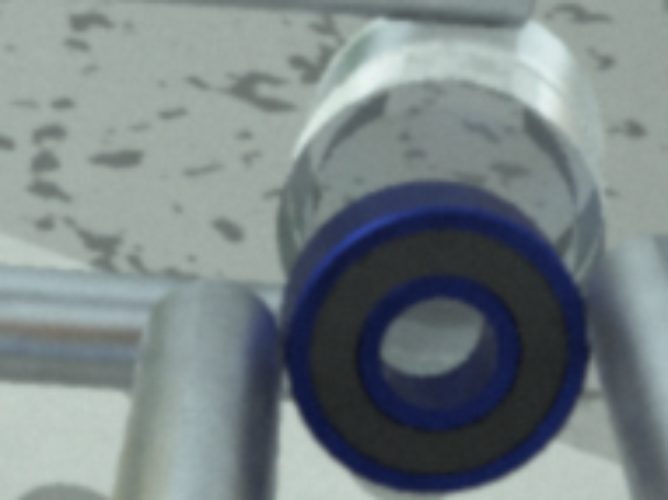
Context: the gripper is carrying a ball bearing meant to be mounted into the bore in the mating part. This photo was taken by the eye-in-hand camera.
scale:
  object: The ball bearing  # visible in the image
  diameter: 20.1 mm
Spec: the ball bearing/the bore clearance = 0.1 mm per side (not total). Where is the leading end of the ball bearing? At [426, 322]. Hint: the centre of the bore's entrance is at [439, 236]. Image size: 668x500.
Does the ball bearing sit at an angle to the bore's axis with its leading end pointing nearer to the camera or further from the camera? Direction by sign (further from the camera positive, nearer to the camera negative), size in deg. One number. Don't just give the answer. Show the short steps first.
Leading end at [426, 322]
10 mm back along its center line: [446, 373]
If it were straight, that would be at [416, 383]
The difference has a component of 13.2 px nearer to the camera
At about 14.32 px/mm, that's 13.2 / 14.32 = 0.9 mm
Its back end leans asin(0.9 / 10) = 5° that way, so its leading end points further from the camera
So: 5
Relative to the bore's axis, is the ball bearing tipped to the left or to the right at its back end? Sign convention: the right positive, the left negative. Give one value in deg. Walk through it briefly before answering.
Leading end at [426, 322]
10 mm back along its center line: [446, 373]
If it were straight, that would be at [416, 383]
The difference has a component of 28.0 px to the right
At about 15.78 px/mm, that's 28.0 / 15.78 = 1.8 mm
Its back end leans asin(1.8 / 10) = 10° that way, so its leading end points to the left
So: 10
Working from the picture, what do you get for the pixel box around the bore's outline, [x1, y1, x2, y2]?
[304, 106, 577, 360]
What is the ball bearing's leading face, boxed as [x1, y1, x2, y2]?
[279, 180, 572, 459]
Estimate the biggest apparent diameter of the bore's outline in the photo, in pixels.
273 px
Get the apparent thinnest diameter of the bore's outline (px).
253 px
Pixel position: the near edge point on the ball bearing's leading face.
[445, 180]
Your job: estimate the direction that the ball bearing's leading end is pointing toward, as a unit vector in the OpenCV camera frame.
[-0.05, -0.29, 0.96]
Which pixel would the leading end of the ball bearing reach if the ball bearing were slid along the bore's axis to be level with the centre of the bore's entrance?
[439, 235]
